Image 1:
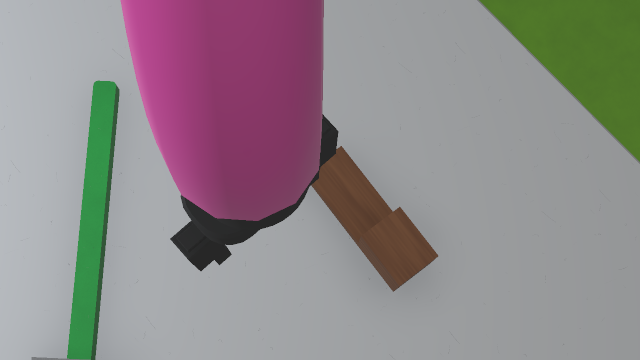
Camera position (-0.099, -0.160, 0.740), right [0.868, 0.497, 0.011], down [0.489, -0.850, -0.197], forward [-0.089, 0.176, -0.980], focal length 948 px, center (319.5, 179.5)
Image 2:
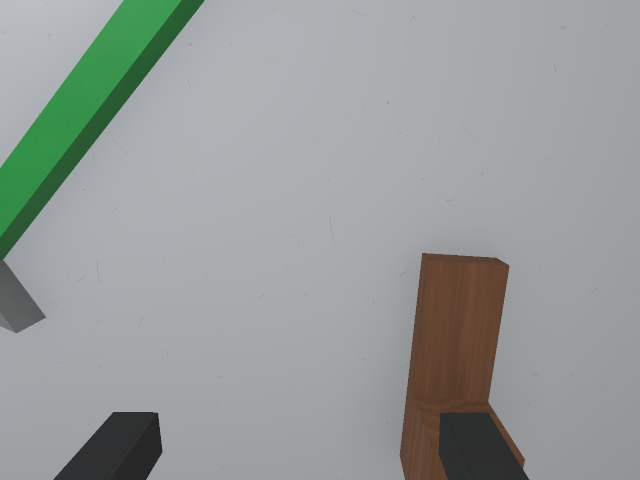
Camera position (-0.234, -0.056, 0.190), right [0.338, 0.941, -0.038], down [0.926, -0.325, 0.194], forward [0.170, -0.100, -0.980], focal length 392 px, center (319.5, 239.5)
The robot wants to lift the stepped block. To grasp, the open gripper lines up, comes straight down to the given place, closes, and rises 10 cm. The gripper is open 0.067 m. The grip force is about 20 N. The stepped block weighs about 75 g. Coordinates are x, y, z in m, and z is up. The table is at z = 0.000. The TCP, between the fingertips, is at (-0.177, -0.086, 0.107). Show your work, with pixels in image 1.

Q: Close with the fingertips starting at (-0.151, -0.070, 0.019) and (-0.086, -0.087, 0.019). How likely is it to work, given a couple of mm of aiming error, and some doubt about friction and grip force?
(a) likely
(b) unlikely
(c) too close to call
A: Open fingertips: (308, 233) and (371, 294)
Their height above the table: 0.019 m
Way in: clear.
Between the pads: nothing. They close 0.011 m to the side of it.
Answer: b
